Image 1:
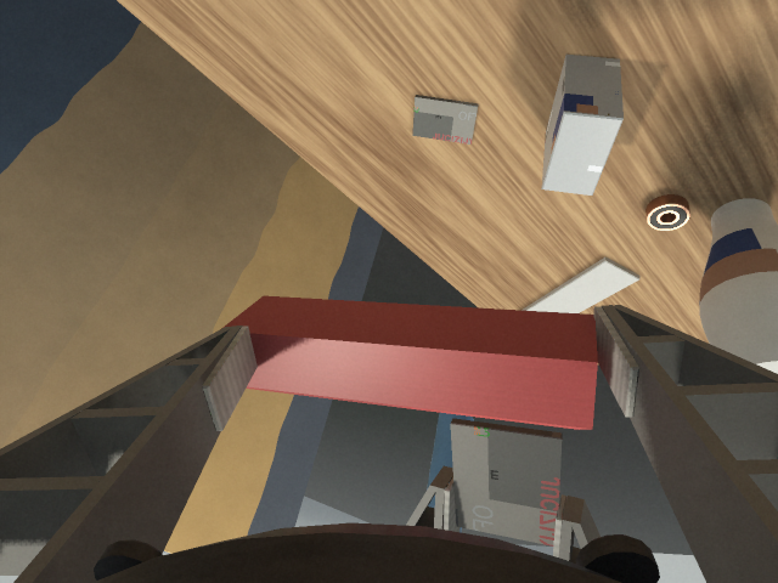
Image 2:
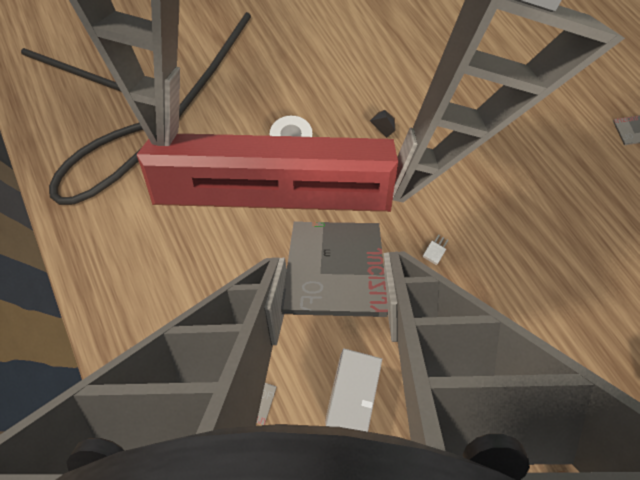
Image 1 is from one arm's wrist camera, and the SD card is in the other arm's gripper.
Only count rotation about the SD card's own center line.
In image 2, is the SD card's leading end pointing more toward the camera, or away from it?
away
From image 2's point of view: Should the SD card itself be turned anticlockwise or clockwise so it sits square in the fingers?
anticlockwise
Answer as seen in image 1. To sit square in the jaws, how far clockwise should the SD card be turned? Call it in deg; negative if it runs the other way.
5
